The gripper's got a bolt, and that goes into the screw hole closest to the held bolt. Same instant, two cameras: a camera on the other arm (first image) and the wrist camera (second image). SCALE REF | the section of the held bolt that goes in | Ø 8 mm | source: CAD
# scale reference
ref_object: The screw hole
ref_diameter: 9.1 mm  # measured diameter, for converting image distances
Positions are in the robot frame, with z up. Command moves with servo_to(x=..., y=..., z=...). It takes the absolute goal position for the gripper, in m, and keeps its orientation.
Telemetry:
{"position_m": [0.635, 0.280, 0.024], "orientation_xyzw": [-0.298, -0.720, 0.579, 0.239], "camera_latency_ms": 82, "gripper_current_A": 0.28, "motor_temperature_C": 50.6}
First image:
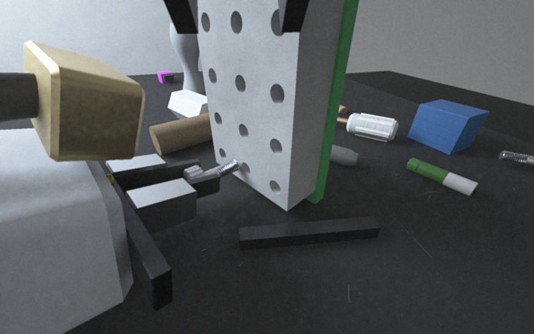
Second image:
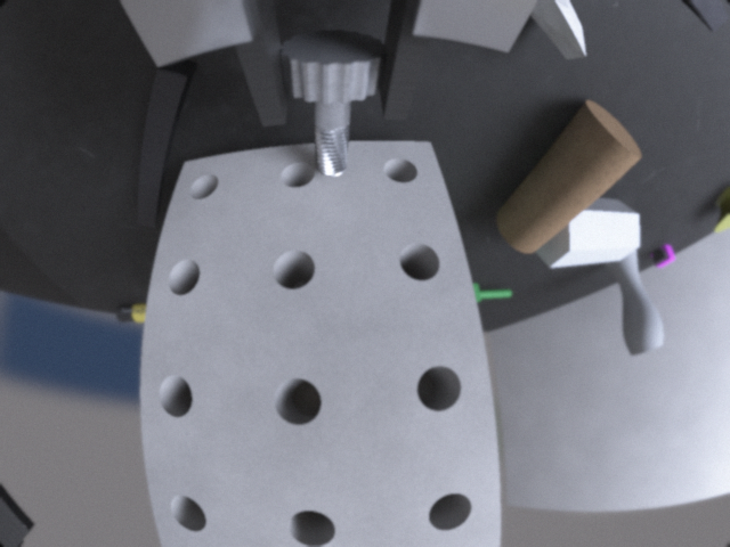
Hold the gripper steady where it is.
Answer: servo_to(x=0.635, y=0.280, z=0.024)
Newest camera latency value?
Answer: 82 ms
